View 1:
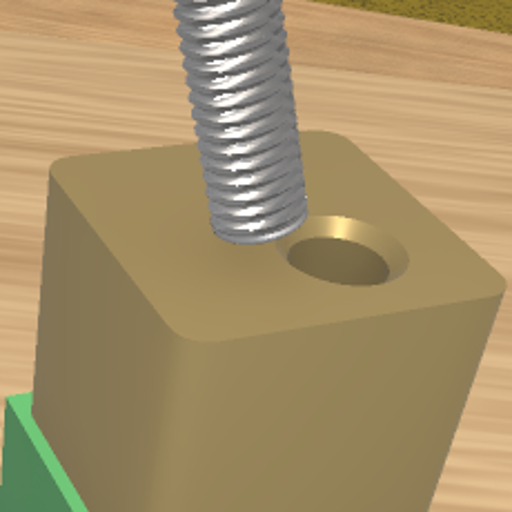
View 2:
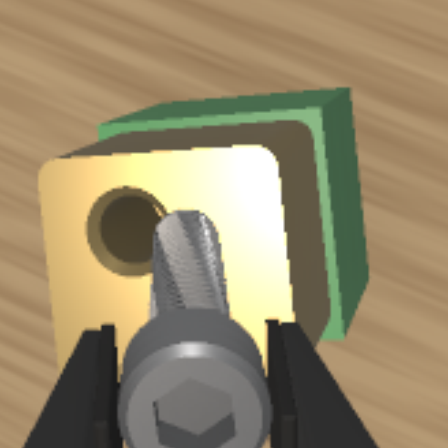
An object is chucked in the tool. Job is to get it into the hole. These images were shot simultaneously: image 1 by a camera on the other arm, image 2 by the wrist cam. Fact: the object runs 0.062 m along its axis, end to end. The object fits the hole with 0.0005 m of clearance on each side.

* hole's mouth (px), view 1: [341, 249]
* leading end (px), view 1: [260, 221]
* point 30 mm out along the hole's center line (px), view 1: [400, 9]
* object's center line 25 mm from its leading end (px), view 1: [229, 14]
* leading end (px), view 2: [186, 239]
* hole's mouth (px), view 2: [129, 232]
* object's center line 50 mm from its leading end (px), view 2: [192, 371]
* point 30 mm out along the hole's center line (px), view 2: [69, 272]
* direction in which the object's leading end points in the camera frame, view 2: [0.03, -0.19, 0.98]
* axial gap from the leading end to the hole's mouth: 5 mm
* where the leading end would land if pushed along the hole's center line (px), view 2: [193, 233]
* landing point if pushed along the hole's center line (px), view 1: [252, 258]
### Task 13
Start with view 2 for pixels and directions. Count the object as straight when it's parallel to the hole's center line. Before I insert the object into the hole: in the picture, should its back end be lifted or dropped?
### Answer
Lifted
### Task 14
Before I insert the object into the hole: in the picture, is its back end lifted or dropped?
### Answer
Dropped
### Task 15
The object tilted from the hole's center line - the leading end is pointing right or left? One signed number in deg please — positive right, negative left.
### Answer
-16
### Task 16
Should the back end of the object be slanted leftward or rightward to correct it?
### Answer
It should be slanted leftward.
